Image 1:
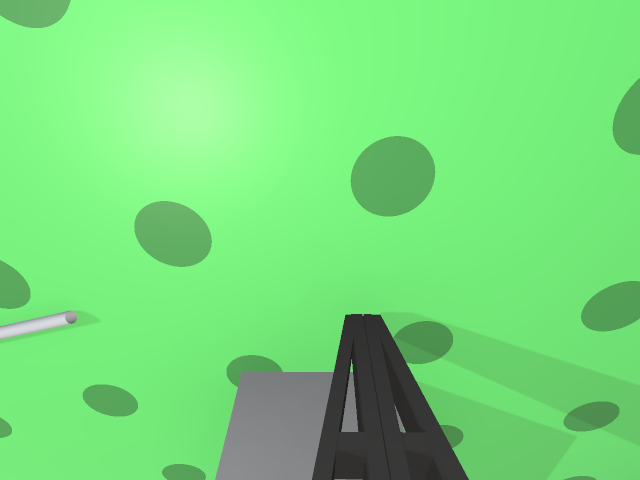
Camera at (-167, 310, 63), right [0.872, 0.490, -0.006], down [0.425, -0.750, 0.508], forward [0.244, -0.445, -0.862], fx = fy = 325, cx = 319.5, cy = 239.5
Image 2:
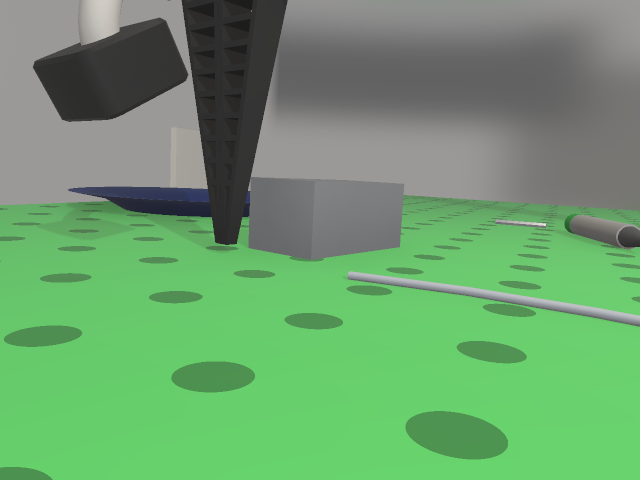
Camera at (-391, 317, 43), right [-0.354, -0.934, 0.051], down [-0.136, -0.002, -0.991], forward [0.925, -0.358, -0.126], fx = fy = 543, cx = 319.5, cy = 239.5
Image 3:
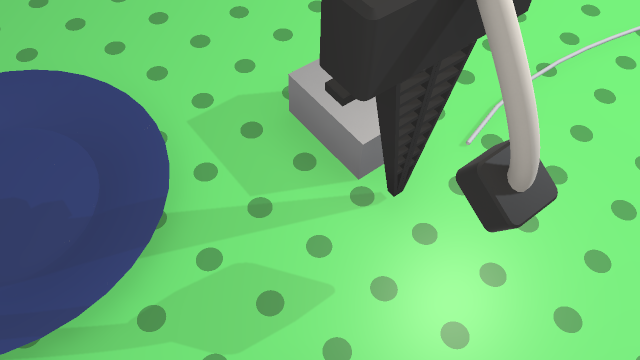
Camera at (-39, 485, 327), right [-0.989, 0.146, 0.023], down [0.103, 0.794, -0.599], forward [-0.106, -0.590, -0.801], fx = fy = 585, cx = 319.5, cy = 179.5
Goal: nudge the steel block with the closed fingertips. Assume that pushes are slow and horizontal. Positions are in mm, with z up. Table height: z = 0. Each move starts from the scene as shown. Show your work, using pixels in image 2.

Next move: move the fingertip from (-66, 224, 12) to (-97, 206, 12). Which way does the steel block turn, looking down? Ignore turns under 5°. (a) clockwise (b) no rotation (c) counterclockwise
Center of mass: (330, 214)
Path: (272, 218) to (315, 224)
Looking along the push, its line passes 1 mm left of the center of mass.
That leaves almost no lever to turn it.
Answer: b

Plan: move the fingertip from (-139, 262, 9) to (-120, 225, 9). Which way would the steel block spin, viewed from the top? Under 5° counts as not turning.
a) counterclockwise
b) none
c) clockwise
Center of mass: (330, 214)
Path: (236, 238) to (297, 233)
The line of the push goes through the center of mass.
That leaves almost no lever to turn it.
Answer: b

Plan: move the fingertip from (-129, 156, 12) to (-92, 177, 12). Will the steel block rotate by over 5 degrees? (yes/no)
Center of mass: (330, 214)
Path: (418, 231) to (357, 224)
Looking along the push, its line passes 29 mm right of the center of mass.
Pushing on the right turns it counterclockwise.
Answer: yes

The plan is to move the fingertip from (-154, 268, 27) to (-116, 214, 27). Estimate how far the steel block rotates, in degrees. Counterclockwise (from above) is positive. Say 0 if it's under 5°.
Center of mass: (330, 214)
Path: (231, 203) to (316, 201)
The line of the push goes through the center of mass.
That leaves almost no lever to turn it.
Answer: 0

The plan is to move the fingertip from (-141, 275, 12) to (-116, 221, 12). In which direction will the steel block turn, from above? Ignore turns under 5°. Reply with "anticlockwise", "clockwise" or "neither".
Center of mass: (330, 214)
Path: (209, 234) to (301, 228)
Looking along the push, its line passes 1 mm left of the center of mass.
That leaves almost no lever to turn it.
Answer: neither
